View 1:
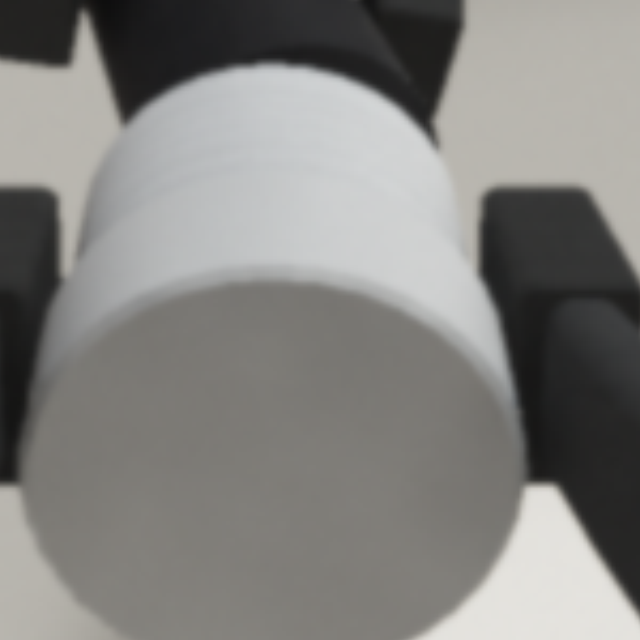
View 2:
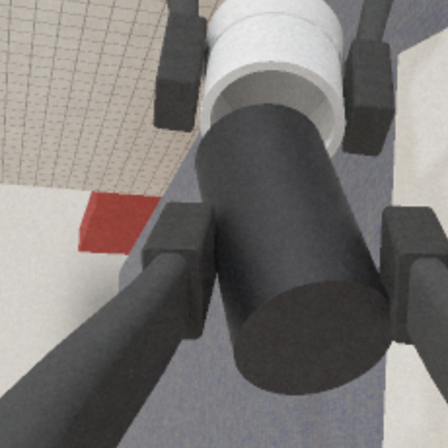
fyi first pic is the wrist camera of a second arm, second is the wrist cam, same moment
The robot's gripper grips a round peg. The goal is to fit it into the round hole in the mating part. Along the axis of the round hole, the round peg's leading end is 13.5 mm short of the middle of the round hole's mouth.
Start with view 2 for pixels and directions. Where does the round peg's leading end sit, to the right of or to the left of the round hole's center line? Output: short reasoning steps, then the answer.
Tip at (259, 159), round hole at (272, 124)
Gap along the axis ≈ 13.5 mm
Pushed straight in, it lands at (261, 126)
Its miss has a component of 11.1 px to the left
Scale that way ≈ 4.1 px/mm
Offset = 11.1 / 4.1 = 2.7 mm
Final answer: left

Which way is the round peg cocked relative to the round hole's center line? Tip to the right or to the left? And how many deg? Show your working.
Tip at (259, 159)
50 mm back along its center line: (308, 316)
If it were straight, that would be at (251, 319)
The difference has a component of 56.4 px to the right
At about 5.39 px/mm, that's 56.4 / 5.39 = 10.5 mm
Its back end leans asin(10.5 / 50) = 12° that way, so its tip points to the left
Final answer: left, 12°
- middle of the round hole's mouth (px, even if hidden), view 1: (270, 240)
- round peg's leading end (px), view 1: (296, 182)
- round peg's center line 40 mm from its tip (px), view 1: (221, 23)
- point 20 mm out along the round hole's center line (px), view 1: (270, 147)
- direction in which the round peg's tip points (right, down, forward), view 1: [0.20, 0.51, -0.84]
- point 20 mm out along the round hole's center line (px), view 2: (270, 174)
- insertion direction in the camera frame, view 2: [0.02, -0.63, 0.78]
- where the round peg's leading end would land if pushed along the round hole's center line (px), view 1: (298, 247)

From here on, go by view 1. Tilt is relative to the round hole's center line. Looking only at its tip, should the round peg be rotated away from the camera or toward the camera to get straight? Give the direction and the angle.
Toward the camera, 2°

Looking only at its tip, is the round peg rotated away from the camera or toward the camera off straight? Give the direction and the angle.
Away from the camera, 2°

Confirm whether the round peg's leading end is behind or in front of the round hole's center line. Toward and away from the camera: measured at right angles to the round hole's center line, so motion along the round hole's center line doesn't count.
behind

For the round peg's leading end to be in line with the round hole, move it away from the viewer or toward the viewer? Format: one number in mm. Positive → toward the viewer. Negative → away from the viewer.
+0.9
